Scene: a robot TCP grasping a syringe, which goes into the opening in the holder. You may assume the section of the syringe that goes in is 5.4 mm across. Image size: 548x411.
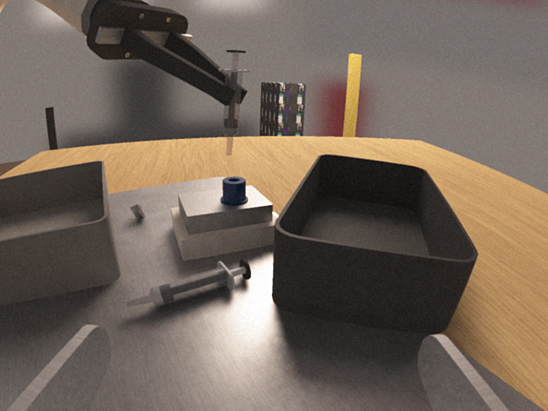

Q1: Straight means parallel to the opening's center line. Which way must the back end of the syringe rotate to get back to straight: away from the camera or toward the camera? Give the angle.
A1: Away from the camera, 3°
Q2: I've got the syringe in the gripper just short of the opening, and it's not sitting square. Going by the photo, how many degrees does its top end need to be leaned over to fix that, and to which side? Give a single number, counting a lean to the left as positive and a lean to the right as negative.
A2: 3°
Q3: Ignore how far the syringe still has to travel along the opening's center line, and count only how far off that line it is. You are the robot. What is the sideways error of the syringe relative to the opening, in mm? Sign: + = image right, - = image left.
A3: -3.9 mm
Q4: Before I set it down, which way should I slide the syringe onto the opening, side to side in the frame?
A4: Right
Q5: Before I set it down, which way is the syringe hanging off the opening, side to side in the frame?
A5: Left
